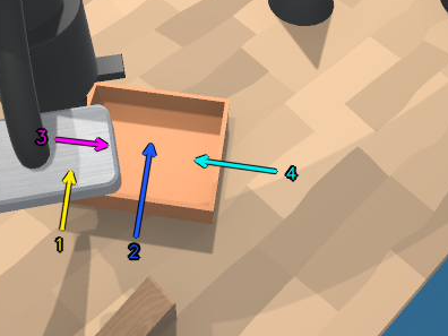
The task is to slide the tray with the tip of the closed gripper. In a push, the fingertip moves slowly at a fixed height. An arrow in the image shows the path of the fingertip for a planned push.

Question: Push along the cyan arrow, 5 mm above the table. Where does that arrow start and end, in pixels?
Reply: From (275, 171) to (197, 160)

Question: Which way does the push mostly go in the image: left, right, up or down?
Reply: left

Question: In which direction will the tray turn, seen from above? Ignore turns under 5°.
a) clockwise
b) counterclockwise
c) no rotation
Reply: c
